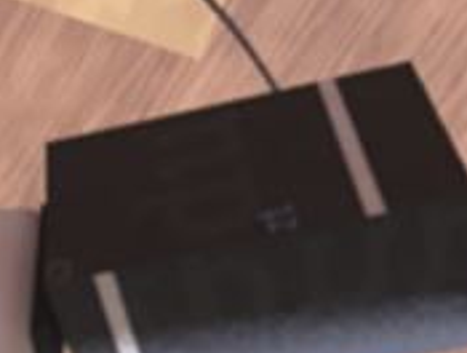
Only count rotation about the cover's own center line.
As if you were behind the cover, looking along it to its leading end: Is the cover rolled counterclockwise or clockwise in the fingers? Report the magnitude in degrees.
8 deg counterclockwise
